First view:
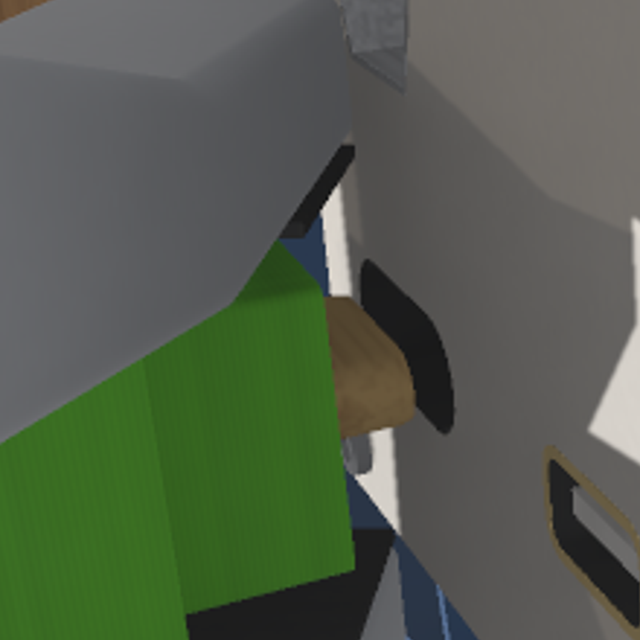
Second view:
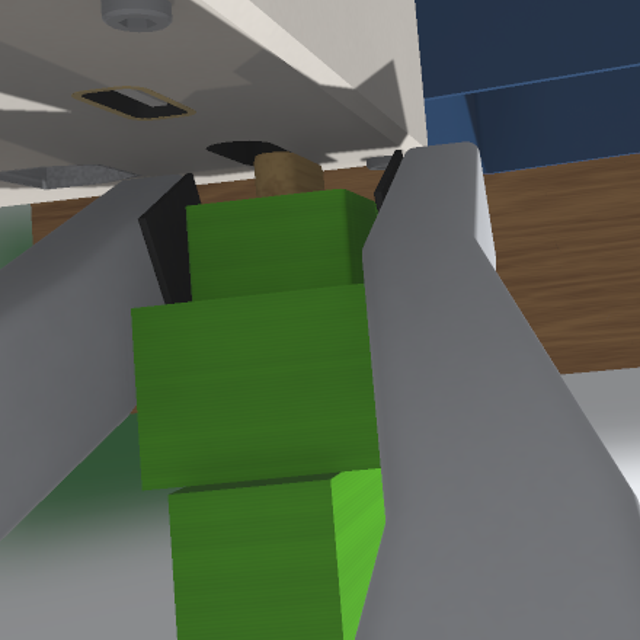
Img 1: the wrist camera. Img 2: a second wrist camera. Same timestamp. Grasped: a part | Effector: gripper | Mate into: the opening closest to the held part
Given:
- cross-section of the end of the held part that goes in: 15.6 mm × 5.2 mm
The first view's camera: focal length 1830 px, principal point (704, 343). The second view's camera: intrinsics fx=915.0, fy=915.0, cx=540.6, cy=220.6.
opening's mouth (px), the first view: (404, 343)
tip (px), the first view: (377, 355)
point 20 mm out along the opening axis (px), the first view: (82, 412)
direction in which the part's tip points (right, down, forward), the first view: [0.89, -0.20, 0.41]
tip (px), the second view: (289, 161)
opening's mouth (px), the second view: (257, 154)
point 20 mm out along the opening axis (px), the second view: (269, 315)
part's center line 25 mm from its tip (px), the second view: (305, 356)
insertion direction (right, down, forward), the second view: [-0.10, -0.99, 0.09]
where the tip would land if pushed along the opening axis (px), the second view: (289, 157)
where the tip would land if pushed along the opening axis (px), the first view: (385, 354)
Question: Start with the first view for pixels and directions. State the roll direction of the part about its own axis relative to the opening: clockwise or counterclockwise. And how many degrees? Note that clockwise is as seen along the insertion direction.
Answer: 0 degrees
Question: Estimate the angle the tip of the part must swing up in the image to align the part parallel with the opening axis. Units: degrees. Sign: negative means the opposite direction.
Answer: 0
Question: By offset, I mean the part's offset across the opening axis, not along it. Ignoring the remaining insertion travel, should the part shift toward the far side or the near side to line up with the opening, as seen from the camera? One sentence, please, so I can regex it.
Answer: It should shift toward the near side.
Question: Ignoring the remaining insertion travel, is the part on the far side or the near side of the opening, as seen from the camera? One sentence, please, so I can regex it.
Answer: It is on the far side.
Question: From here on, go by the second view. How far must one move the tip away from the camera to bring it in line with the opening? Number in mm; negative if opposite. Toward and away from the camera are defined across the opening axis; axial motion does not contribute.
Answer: -3.5
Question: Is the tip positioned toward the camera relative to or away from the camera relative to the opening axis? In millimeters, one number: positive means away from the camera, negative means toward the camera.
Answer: 3.5
